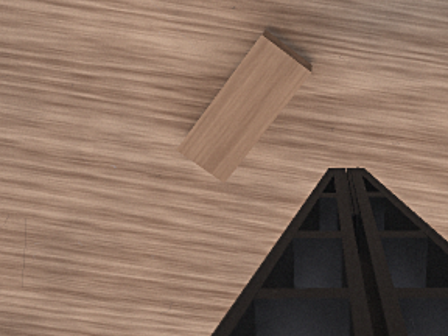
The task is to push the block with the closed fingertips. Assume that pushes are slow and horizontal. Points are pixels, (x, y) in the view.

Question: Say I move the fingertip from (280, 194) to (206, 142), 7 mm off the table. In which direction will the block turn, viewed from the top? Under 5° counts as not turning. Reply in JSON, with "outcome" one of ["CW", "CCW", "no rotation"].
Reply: {"outcome": "CW"}
